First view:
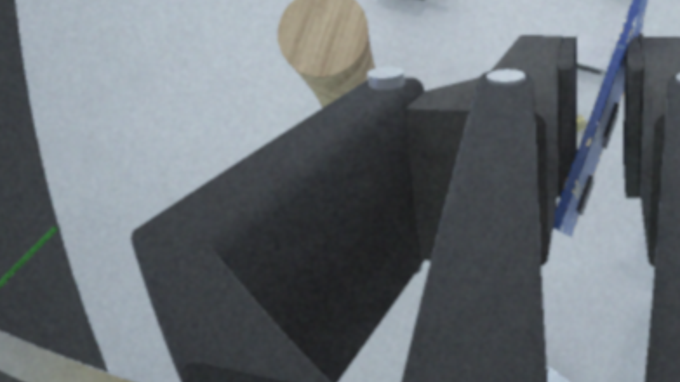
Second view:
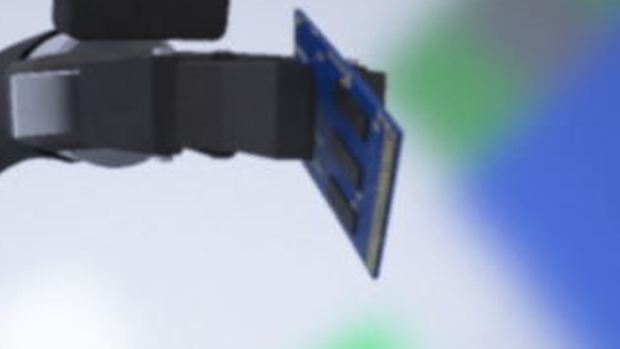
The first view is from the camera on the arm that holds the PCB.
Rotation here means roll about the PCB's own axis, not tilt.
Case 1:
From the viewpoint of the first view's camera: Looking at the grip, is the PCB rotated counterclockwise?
no
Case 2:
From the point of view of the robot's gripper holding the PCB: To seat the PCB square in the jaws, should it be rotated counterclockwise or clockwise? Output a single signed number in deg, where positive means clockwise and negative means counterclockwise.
-19
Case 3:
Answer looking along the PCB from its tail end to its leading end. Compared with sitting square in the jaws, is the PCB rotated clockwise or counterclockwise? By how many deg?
clockwise, 19 deg
